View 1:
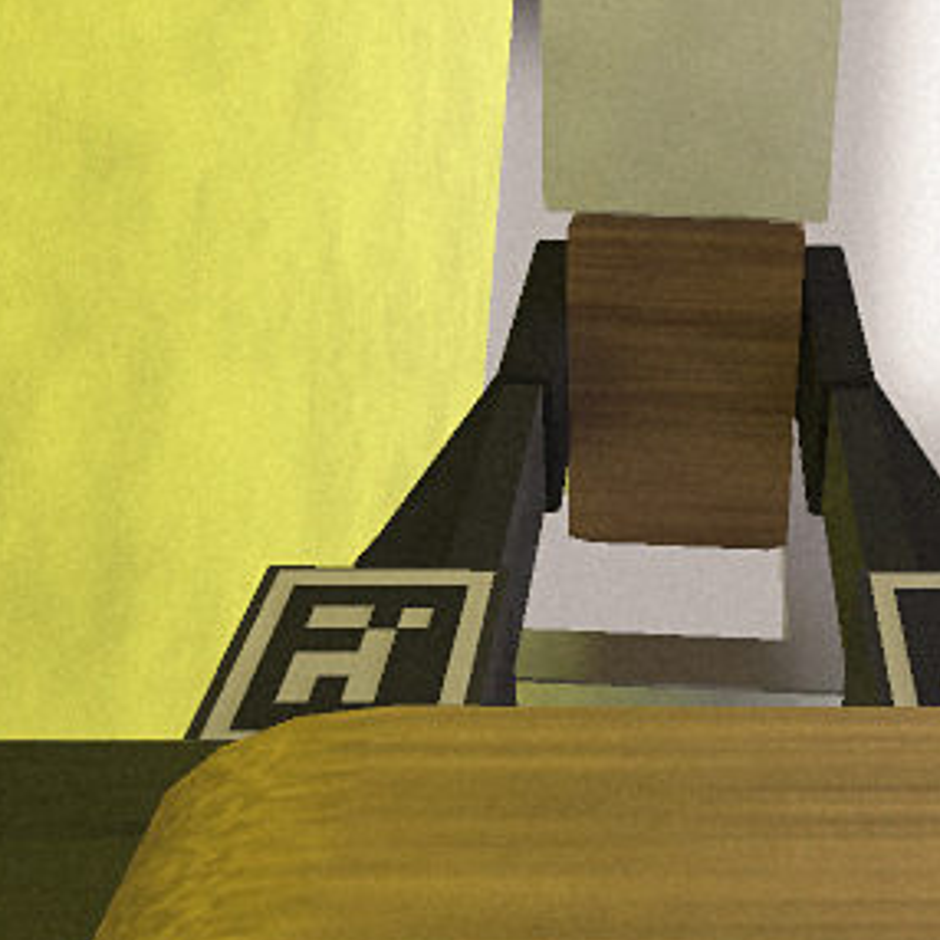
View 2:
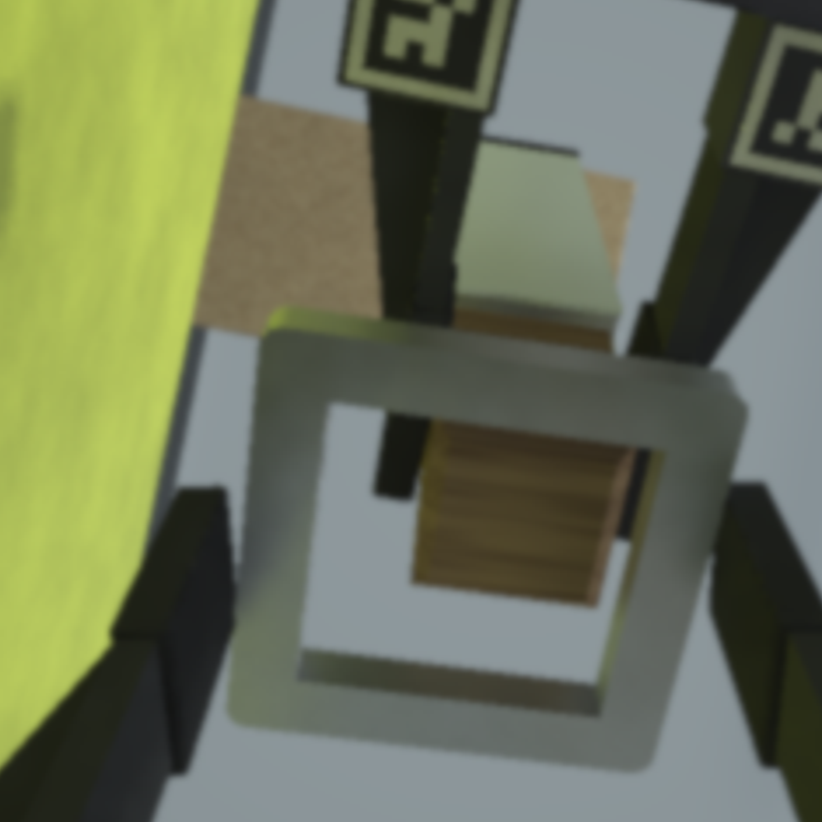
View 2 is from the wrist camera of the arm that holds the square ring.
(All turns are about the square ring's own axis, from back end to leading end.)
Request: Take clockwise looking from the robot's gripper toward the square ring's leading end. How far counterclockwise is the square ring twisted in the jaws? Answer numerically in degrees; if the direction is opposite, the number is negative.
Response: -9
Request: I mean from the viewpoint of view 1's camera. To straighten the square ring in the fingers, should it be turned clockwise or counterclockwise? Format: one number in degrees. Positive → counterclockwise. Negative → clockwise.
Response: -9
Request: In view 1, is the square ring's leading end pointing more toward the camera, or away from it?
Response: Toward
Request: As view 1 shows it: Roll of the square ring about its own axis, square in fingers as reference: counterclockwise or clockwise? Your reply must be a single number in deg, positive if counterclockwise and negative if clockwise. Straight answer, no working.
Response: 9
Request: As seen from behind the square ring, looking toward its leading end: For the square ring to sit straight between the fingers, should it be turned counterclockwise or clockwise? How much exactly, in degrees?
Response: Counterclockwise, 9 degrees
